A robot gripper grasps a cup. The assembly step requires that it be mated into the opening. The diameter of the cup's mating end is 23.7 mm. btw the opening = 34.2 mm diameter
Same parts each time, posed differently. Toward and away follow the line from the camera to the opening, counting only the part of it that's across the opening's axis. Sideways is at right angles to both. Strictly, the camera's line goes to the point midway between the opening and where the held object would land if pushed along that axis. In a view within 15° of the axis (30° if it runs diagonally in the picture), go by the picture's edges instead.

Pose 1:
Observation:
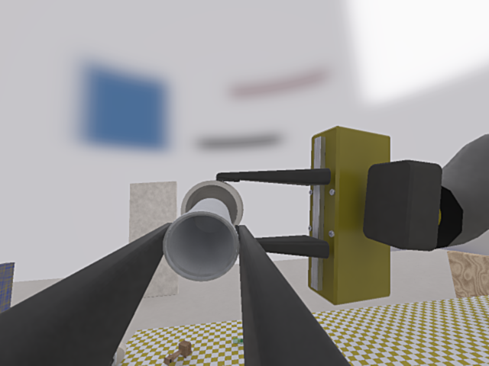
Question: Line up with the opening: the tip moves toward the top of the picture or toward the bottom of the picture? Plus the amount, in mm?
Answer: Up, 3.1 mm

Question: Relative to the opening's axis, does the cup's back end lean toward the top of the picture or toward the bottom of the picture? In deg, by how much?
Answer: Down, 14°

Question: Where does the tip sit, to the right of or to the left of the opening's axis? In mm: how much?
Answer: Left, 0.1 mm
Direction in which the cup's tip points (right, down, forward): [-0.06, -0.18, 0.98]

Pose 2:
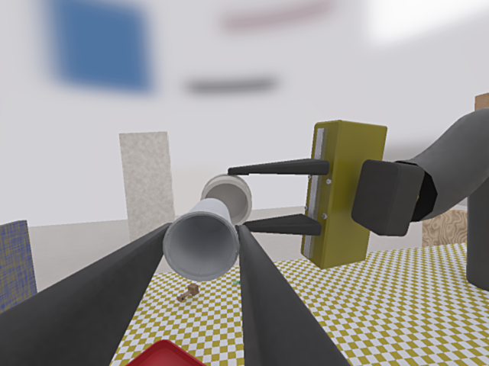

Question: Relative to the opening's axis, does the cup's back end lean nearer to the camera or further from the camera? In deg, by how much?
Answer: 0°

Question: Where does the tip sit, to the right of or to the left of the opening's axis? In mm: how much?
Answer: Left, 9.4 mm
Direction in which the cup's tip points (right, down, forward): [-0.06, -0.18, 0.98]

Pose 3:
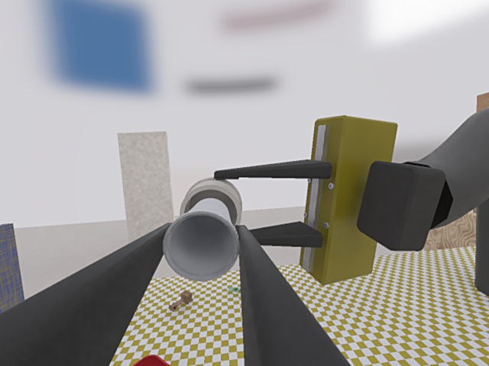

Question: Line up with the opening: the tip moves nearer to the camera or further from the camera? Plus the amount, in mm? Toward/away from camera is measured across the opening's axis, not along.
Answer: 0.0 mm

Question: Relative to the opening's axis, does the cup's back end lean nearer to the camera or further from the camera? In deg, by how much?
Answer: 0°

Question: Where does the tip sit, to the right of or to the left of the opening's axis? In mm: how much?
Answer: 0.0 mm
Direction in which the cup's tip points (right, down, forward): [-0.06, -0.18, 0.98]

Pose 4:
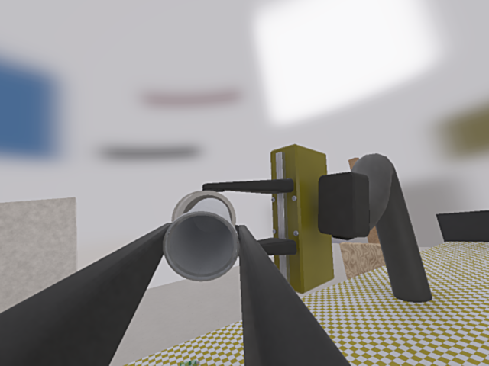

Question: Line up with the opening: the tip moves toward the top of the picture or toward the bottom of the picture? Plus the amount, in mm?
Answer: Down, 3.0 mm

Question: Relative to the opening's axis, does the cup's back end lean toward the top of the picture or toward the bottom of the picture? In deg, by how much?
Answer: Down, 18°
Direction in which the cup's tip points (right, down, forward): [-0.06, -0.18, 0.98]

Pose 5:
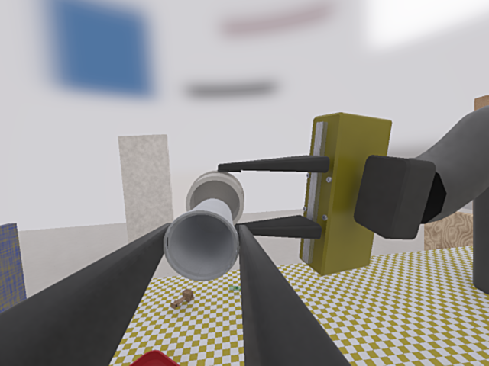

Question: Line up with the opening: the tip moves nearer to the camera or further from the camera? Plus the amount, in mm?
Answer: Nearer, 4.9 mm
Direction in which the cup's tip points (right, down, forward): [-0.03, -0.16, 0.99]

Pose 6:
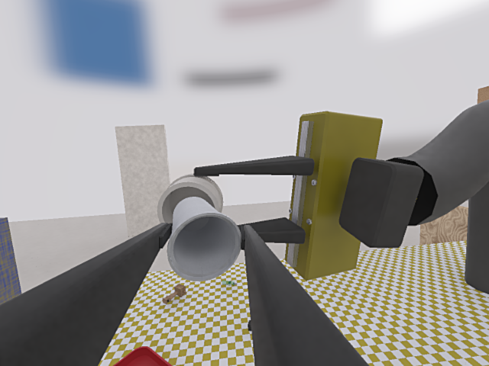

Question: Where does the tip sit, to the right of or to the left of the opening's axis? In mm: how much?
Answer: Right, 3.0 mm
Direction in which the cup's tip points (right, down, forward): [-0.37, -0.22, 0.90]

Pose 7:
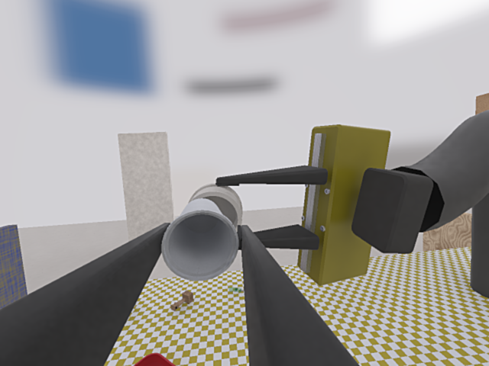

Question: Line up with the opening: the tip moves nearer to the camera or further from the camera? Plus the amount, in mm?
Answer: Further, 3.8 mm

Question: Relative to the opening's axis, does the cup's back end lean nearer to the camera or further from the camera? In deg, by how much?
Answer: Nearer, 3°

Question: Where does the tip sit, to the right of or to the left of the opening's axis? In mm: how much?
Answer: Left, 8.0 mm
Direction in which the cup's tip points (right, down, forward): [-0.20, -0.16, 0.97]

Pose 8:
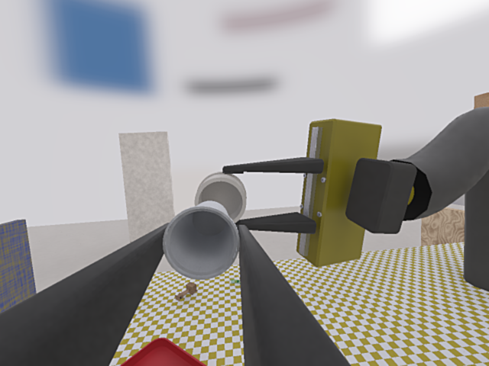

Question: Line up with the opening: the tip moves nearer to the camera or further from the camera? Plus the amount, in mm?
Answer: Nearer, 3.9 mm

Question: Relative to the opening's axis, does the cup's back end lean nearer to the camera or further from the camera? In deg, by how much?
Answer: Nearer, 5°

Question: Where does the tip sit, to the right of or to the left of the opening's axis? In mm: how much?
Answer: Left, 4.7 mm
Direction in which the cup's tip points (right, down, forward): [-0.08, -0.09, 0.99]
